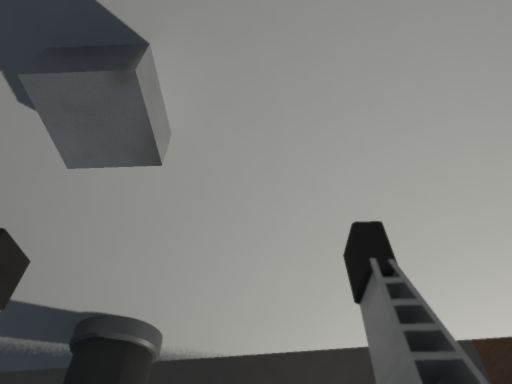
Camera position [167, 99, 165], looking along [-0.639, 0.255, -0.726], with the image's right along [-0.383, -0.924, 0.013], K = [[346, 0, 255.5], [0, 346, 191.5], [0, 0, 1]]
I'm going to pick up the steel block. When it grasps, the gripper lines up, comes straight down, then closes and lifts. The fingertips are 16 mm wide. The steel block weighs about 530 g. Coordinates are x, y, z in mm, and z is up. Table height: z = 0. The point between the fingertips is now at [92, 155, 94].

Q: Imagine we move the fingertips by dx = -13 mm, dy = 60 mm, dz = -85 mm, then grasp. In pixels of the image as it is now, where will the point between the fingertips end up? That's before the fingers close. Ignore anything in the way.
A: [125, 163]

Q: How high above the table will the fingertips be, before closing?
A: 9 mm

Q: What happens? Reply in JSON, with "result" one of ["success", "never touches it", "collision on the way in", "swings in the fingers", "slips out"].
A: {"result": "never touches it"}
